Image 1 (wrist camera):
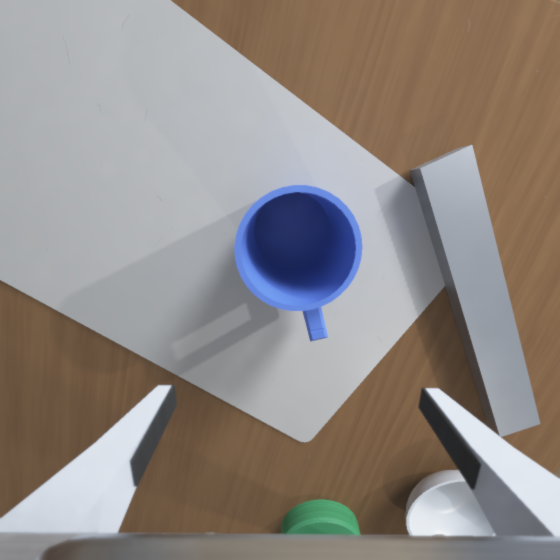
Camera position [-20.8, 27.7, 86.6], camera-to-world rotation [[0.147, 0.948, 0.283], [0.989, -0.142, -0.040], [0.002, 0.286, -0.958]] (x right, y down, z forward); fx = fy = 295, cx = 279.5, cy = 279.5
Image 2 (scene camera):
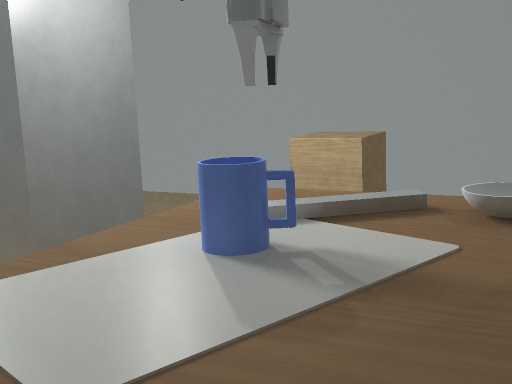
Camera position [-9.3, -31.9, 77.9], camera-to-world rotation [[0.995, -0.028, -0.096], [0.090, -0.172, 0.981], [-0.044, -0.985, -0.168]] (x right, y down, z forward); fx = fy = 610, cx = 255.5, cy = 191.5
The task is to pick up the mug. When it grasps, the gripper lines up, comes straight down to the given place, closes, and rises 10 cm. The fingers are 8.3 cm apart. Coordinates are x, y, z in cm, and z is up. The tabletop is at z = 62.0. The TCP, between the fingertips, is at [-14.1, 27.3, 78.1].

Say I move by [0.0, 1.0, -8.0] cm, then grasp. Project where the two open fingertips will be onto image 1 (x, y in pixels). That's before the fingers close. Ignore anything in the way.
[236, 304] and [375, 305]

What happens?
It slips out as the fingers close.
